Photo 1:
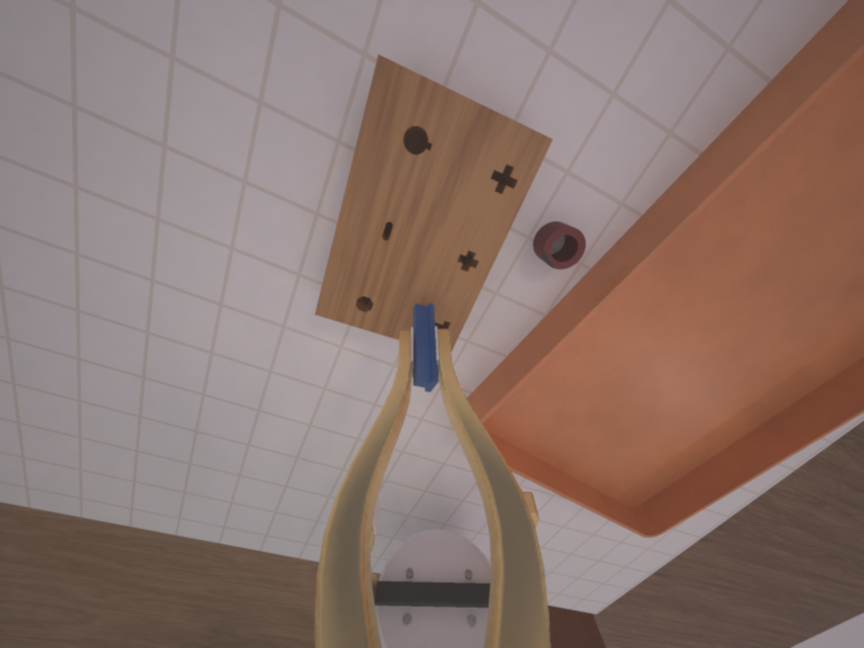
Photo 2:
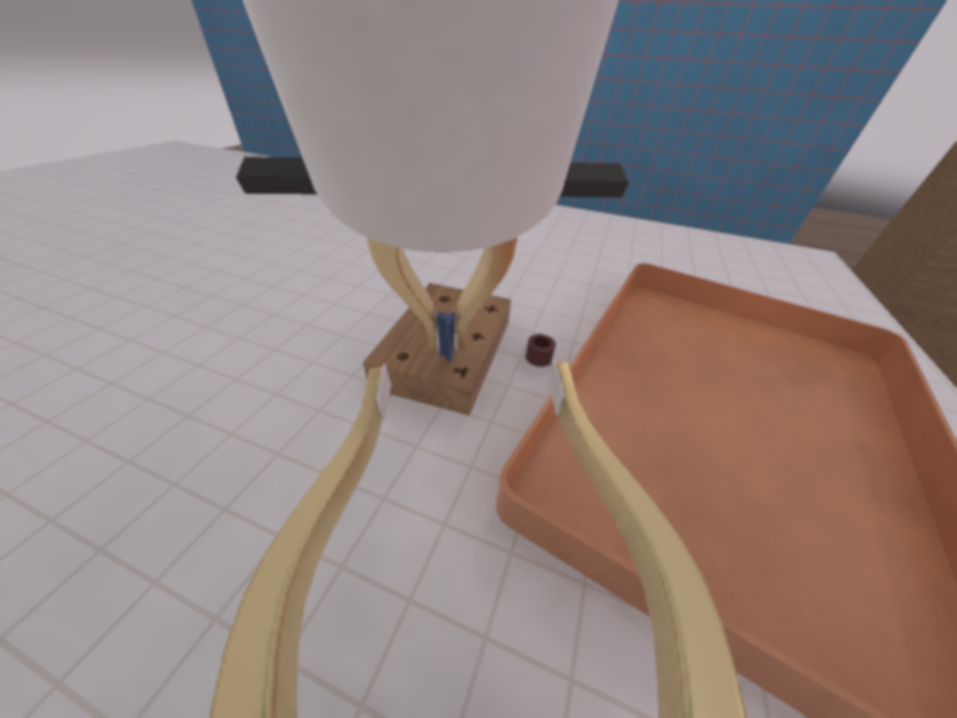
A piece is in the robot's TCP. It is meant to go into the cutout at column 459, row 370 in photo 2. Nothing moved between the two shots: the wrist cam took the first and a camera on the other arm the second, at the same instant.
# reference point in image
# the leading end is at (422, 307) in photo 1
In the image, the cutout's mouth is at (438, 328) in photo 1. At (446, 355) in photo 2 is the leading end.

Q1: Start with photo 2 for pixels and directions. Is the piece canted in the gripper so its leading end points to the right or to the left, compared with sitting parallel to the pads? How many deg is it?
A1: 0°

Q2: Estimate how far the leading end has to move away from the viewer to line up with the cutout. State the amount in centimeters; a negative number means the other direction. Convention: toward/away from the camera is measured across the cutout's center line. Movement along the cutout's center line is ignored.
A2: -1.07

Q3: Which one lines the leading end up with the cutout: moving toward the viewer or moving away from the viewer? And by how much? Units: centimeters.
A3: Toward, 1.07 cm
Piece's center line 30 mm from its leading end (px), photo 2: (445, 325)
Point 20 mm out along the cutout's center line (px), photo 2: (460, 342)
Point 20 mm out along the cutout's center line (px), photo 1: (442, 351)
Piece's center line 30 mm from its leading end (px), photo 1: (424, 365)
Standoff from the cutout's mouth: 0.18 cm
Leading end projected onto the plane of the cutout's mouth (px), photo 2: (446, 357)

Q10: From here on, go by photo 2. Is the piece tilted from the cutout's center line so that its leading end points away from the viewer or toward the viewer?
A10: Away
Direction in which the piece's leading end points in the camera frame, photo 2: [-0.06, 0.48, 0.88]
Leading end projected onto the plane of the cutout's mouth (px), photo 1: (422, 306)
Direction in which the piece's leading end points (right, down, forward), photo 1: [-0.04, -0.73, 0.68]

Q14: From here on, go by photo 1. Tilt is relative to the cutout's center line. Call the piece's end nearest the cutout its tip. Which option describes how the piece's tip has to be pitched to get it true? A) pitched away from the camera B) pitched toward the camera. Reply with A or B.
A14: A

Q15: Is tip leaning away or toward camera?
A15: toward
